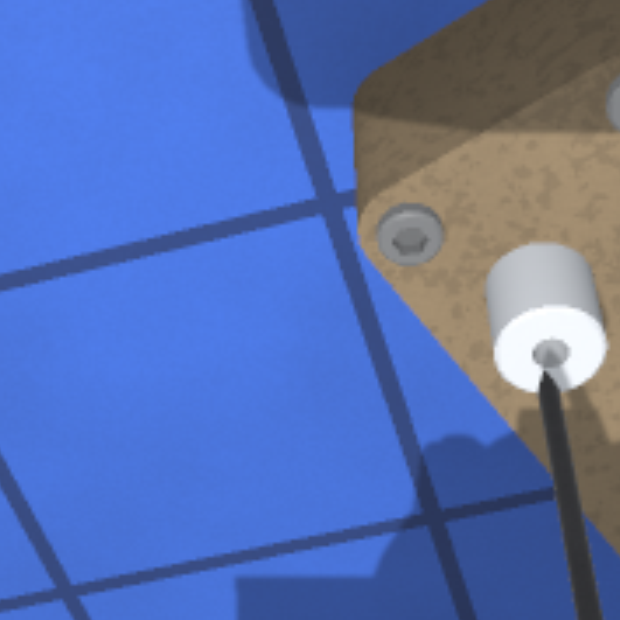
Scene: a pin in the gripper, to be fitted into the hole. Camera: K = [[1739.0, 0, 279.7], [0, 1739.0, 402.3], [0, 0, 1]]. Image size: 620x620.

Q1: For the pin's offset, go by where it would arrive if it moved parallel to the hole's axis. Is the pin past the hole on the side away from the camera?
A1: No
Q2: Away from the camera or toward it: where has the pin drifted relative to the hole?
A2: Toward it
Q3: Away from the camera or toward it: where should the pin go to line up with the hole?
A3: Away from it
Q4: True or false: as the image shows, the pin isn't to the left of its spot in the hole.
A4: False
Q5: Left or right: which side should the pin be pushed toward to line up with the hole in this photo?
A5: right
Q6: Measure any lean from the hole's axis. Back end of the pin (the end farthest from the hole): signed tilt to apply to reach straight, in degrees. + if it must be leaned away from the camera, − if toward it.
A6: 4°
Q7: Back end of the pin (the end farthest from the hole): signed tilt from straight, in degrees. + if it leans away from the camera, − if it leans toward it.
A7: -4°
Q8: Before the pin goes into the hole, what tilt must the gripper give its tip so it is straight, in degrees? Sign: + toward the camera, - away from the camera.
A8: +4°
